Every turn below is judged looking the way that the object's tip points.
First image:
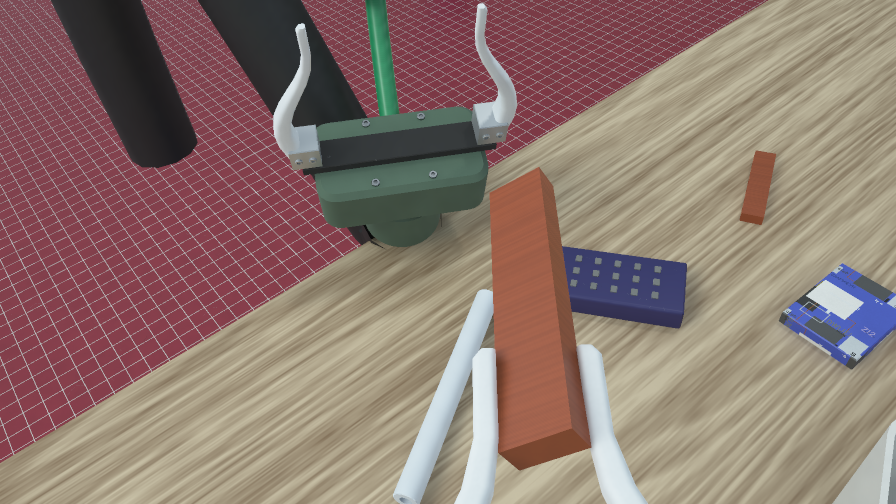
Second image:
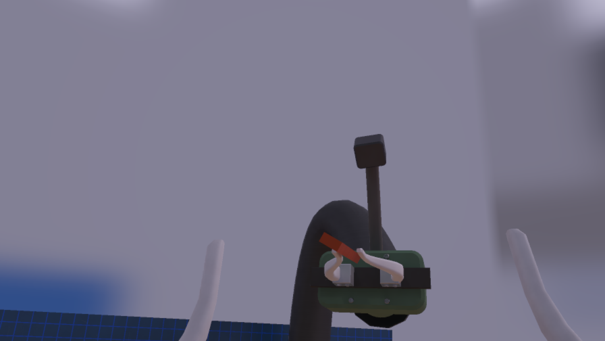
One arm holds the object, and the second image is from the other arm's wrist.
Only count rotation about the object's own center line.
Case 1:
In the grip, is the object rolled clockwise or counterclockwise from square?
Counterclockwise
